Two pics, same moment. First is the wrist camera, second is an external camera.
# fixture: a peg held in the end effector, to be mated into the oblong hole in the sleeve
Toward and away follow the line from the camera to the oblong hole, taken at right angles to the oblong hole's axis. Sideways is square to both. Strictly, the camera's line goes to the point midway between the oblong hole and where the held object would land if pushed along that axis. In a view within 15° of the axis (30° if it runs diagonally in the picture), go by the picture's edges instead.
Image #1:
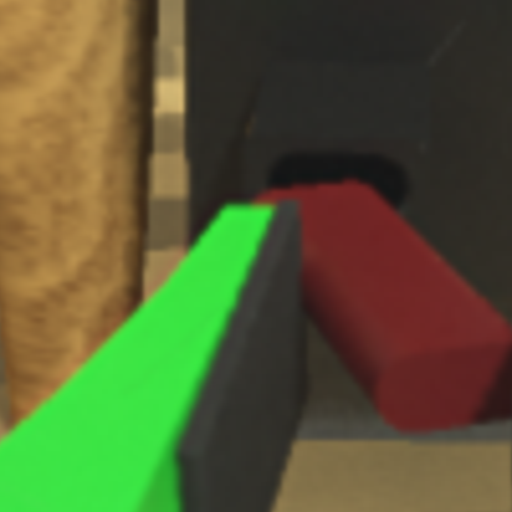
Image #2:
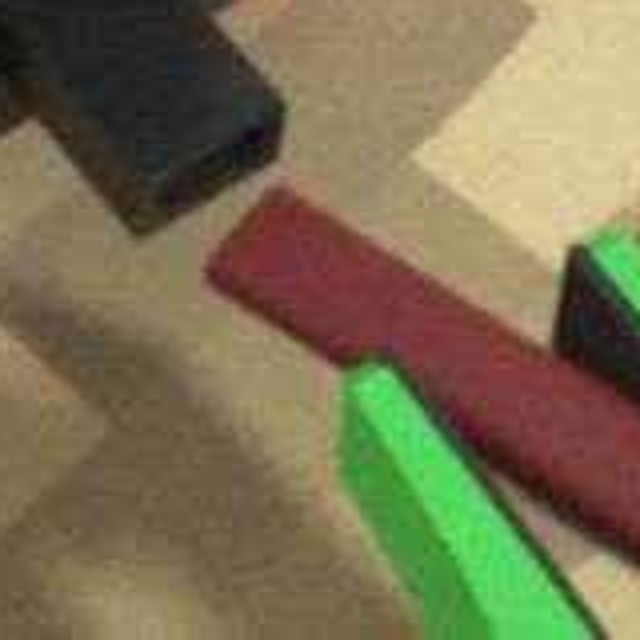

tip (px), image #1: (314,217)
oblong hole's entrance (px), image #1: (336,190)
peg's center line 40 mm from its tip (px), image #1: (447,369)
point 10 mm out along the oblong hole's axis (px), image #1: (330,233)
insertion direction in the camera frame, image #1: [-0.07, -0.34, 0.94]
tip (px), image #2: (244,234)
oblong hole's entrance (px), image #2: (212,172)
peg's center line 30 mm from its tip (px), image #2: (544,423)
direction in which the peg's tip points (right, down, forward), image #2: [-0.78, -0.44, 0.45]
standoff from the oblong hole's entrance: 6.3 mm
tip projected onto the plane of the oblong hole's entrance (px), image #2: (198,180)
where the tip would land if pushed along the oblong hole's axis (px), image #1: (318,191)
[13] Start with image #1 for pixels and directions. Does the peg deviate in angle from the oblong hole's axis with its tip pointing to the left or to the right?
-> left
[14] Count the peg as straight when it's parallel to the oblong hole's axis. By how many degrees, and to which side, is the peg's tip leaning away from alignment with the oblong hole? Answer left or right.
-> 14 degrees, left
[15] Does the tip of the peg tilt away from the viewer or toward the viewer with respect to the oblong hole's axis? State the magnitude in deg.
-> away, 8 degrees
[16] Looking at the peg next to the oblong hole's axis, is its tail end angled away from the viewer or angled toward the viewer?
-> toward
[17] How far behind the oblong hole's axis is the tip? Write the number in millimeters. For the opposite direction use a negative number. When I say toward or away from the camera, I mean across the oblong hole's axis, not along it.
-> +0.3
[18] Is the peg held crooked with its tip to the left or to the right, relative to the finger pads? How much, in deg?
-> left, 19 degrees
